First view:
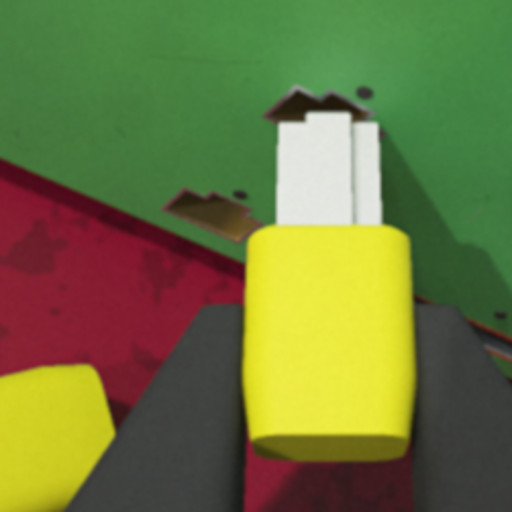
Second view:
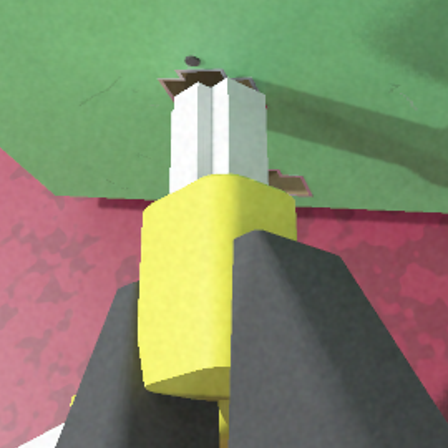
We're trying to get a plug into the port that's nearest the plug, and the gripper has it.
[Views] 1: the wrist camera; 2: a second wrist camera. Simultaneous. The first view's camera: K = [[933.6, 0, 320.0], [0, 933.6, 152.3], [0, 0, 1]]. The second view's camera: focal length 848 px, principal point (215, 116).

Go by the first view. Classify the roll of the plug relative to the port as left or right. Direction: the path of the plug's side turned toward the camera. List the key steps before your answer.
Across its tip, its midline runs from (280, 136) to (375, 136)
Matched to the port, that would run from (287, 122) to (367, 148)
So it's rolled about 32° left
Answer: left
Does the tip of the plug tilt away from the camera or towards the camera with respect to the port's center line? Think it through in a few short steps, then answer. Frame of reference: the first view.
If it were straight, the plug would be seen about 54° from end-on
It's seen about 59° from end-on
Its rear end leans 59 - 54 = 5° away from the camera, so its tip points towards the camera
Answer: towards
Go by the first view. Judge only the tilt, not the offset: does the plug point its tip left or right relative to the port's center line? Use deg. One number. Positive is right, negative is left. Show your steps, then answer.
Tip at (328, 136)
30 mm back along its center line: (329, 379)
If it were straight, that would be at (286, 366)
The difference has a component of 44.9 px right
At about 9.55 px/mm, that's 44.9 / 9.55 = 4.7 mm
Its rear end leans asin(4.7 / 30) = 9° that way, so its tip points left
Answer: -9
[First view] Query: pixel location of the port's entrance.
(324, 124)
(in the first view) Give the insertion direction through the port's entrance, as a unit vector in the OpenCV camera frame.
[0.15, -0.81, 0.57]
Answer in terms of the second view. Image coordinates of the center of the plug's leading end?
(217, 102)
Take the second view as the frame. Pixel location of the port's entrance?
(213, 93)
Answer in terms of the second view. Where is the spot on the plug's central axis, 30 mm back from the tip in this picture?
(218, 322)
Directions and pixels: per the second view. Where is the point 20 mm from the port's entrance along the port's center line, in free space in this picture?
(186, 232)
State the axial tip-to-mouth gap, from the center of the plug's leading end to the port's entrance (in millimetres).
1.3 mm
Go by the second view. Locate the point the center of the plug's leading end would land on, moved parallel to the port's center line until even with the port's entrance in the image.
(219, 94)
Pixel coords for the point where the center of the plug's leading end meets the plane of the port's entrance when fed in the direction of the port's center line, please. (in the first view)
(329, 128)
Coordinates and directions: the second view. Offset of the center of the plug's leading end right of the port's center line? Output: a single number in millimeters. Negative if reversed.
0.8
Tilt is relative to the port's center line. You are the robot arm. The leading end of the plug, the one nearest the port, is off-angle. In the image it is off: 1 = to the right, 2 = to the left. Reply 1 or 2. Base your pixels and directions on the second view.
2
